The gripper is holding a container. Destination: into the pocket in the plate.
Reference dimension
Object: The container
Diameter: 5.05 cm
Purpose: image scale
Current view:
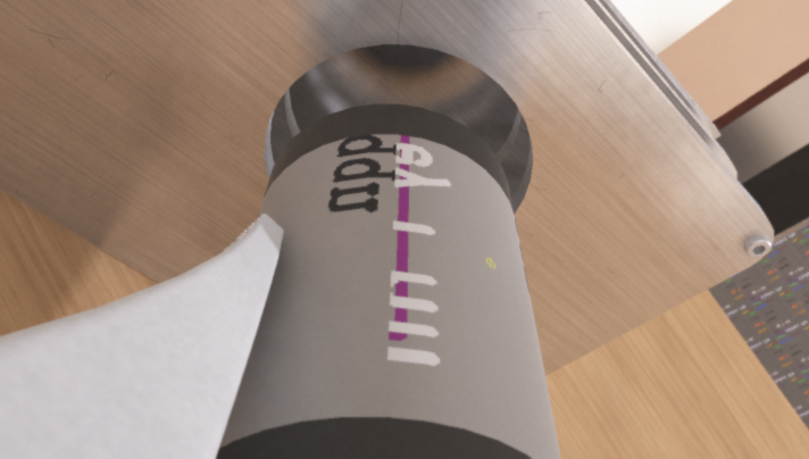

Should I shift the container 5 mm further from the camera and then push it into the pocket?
Not yet. That move goes the wrong way. Move the container 5 mm nearer to the camera. Then guide it straight in.
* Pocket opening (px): [398, 168]
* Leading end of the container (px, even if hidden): [389, 202]
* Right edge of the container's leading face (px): [497, 210]
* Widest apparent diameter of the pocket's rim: 268 px
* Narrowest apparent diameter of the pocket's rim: 219 px
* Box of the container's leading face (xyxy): [278, 108, 499, 280]
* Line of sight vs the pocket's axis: 36°
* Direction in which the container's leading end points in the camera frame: [-0.01, -0.60, 0.80]
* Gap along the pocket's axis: 6 mm
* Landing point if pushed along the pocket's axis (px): [391, 184]
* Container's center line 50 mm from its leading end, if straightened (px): [369, 409]
